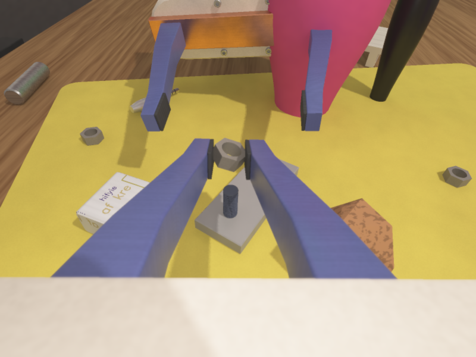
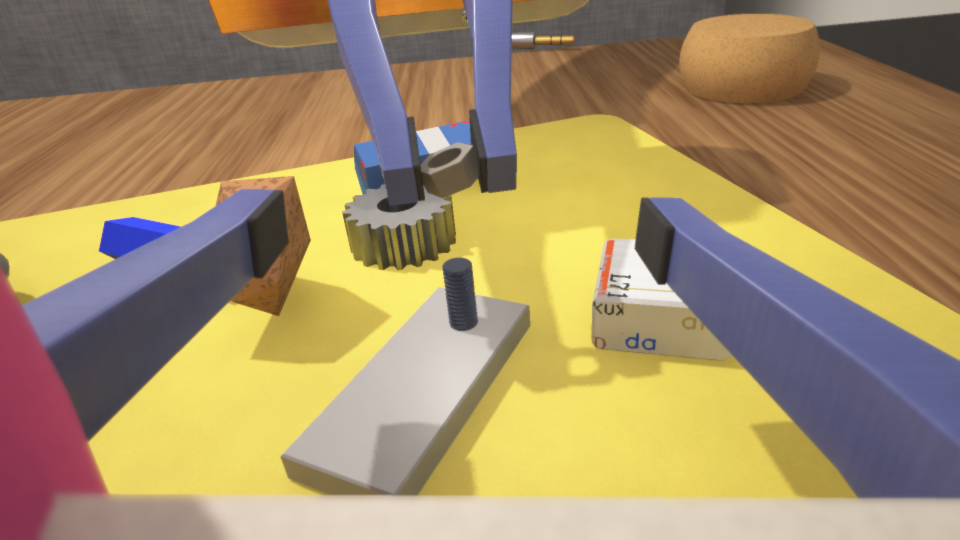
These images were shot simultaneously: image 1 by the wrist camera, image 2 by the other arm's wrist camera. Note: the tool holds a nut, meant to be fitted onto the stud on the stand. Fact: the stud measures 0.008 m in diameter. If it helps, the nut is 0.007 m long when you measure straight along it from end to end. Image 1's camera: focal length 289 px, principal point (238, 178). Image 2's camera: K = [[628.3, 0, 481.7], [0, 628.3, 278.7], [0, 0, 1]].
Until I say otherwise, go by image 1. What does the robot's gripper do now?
Swing the nut's upper end 18° left, pivoting on its lower end. Shift the nut 2 mm right and 2 mm away from the camera. Then slide it straight on.
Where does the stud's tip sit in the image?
(230, 189)
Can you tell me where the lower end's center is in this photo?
(226, 160)
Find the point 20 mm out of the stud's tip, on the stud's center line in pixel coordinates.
(231, 159)
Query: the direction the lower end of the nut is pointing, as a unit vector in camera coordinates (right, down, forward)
[-0.34, 0.66, 0.67]
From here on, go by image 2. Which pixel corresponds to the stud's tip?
(457, 264)
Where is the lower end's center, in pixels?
(455, 182)
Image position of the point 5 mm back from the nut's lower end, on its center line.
(447, 164)
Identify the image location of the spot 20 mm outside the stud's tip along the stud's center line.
(448, 193)
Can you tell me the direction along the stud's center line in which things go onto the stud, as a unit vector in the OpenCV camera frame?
[0.08, 0.84, 0.53]
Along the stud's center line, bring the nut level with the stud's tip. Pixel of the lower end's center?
(464, 259)
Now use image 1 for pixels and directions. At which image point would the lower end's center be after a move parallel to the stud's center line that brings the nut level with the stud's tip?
(226, 193)
